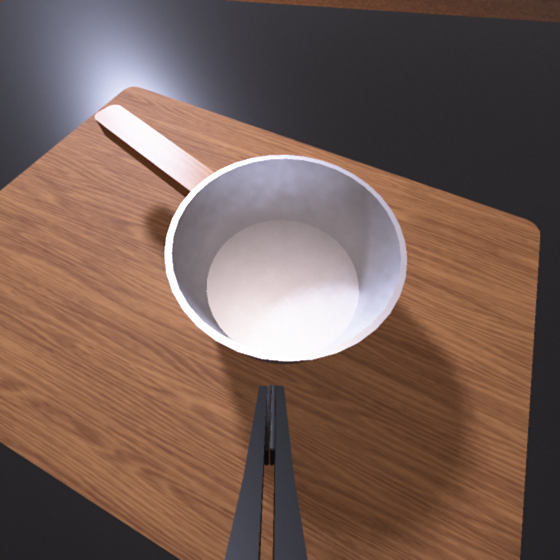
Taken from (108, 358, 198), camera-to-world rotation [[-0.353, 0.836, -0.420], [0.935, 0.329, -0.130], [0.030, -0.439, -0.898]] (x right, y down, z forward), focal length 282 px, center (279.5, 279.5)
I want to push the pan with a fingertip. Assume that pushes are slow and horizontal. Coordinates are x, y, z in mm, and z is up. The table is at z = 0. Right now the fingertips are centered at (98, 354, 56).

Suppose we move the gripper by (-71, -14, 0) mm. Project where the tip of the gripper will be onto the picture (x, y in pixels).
(294, 260)

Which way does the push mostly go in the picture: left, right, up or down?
up

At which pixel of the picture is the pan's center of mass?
(276, 263)

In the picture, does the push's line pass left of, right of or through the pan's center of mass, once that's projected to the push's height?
Right of it

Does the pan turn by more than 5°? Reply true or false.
true
